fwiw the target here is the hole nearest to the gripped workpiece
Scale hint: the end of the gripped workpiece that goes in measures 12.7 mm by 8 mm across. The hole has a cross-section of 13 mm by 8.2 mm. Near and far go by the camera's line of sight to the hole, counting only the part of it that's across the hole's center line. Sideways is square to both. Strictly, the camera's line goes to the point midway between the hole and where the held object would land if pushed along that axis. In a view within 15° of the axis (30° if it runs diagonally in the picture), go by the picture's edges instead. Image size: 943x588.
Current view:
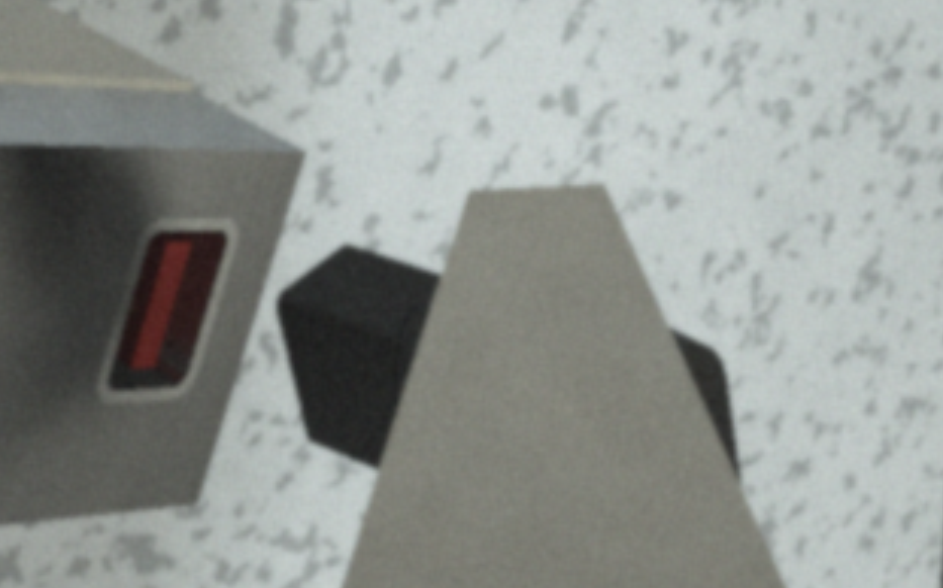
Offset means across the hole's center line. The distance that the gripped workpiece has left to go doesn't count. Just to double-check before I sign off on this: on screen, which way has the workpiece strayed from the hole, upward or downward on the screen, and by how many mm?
Upward, 4.1 mm
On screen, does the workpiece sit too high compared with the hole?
Yes
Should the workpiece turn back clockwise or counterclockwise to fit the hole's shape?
clockwise
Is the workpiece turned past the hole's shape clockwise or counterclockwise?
counterclockwise
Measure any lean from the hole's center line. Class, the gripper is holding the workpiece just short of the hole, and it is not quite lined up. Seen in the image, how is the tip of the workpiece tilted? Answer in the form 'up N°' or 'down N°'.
down 9°
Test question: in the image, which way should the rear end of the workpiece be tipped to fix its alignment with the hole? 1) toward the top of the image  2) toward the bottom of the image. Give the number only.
2
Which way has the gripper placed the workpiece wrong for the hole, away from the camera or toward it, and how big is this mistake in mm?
Toward the camera, 2.4 mm.
